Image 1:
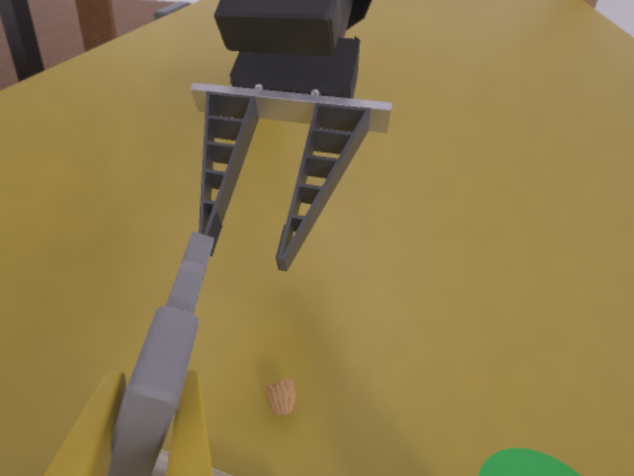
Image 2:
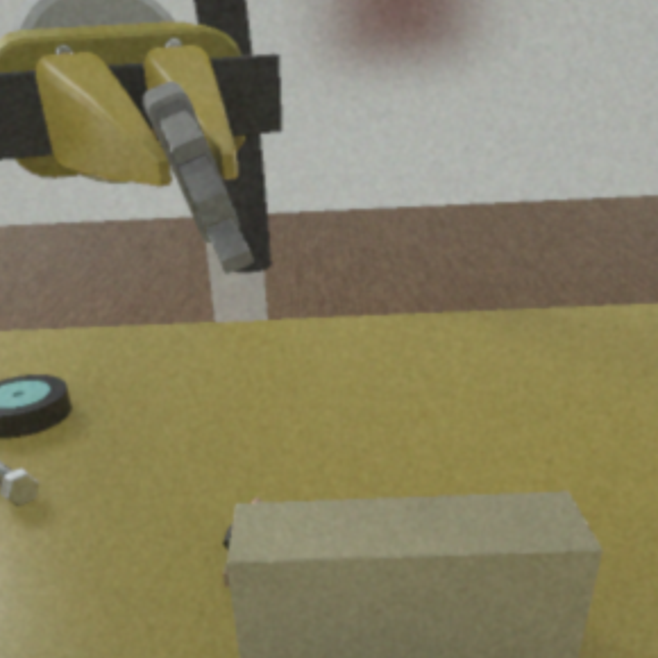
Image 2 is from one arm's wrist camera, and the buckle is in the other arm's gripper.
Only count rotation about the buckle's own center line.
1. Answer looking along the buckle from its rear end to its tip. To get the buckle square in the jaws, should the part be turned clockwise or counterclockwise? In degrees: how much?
counterclockwise, 17 degrees

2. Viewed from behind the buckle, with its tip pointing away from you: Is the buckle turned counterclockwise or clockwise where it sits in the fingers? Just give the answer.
clockwise

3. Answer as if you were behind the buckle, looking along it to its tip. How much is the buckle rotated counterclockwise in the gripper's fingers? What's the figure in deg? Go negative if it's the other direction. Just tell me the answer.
-17

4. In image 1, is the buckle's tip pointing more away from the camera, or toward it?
away
